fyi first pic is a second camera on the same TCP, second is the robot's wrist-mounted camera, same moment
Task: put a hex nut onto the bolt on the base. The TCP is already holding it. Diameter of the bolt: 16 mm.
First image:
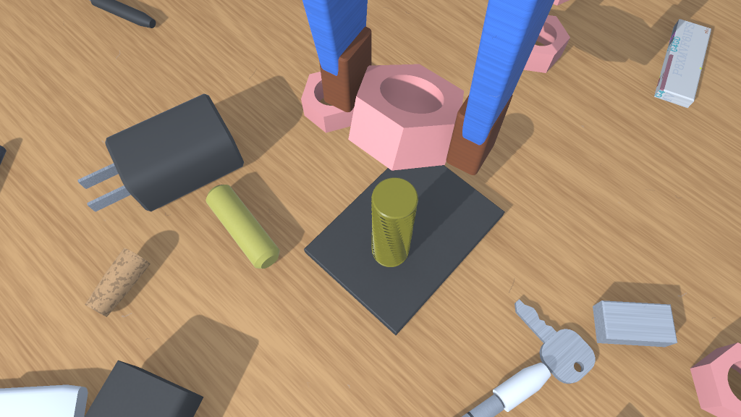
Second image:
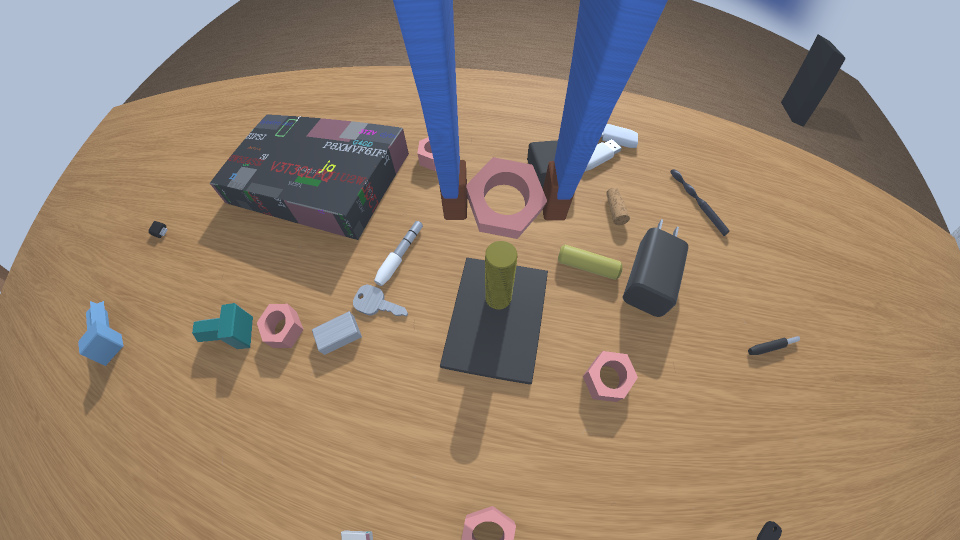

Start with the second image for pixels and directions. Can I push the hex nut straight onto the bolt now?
No. Swing the hex nut's top 3 deg to the left and 21 deg further from the camera, pivoting on its leading end. Then guide it straight on.
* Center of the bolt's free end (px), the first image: (395, 197)
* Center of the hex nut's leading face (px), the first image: (400, 136)
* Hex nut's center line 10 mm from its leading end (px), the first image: (408, 105)
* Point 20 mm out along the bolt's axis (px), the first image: (397, 167)
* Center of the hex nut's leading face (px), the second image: (504, 204)
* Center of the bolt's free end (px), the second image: (501, 253)
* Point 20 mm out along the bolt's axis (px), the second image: (502, 230)
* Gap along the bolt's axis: 38 mm
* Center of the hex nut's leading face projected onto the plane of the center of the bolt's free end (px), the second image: (501, 253)
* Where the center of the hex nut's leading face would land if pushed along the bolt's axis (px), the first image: (394, 197)
